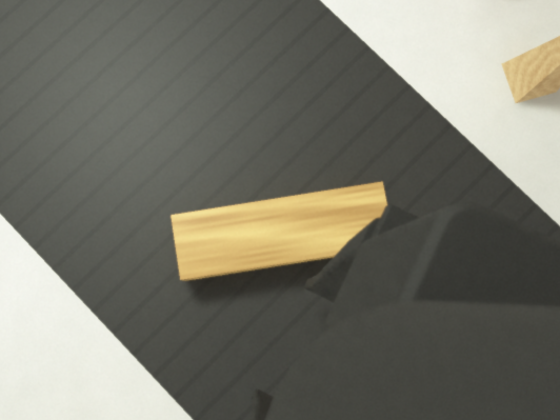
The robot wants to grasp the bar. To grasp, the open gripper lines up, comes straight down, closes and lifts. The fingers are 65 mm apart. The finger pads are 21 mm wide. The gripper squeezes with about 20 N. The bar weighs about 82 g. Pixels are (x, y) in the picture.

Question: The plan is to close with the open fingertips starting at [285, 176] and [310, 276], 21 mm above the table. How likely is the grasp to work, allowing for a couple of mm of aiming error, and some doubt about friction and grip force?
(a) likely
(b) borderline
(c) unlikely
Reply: a
